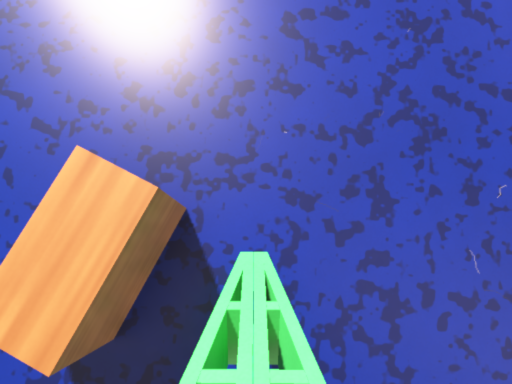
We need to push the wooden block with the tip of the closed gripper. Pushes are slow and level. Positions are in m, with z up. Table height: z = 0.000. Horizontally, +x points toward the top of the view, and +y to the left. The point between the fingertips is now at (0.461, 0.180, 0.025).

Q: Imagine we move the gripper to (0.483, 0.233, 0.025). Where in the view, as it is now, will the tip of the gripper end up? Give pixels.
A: (108, 208)

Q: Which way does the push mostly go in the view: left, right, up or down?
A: left

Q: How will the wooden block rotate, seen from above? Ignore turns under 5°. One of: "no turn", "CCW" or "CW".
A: CCW

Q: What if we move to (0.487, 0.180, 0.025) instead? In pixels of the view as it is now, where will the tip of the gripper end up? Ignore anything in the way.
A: (253, 198)
